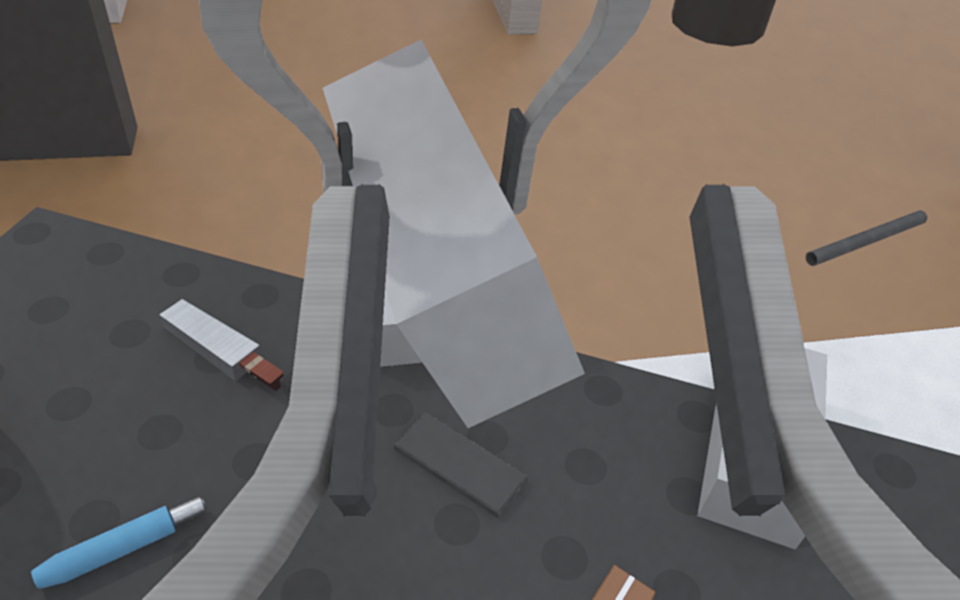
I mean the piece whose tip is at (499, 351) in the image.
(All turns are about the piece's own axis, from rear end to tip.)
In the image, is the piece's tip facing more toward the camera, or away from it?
toward

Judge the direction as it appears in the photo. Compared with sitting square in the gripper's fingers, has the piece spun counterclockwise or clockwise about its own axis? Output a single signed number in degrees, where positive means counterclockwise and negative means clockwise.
24.5
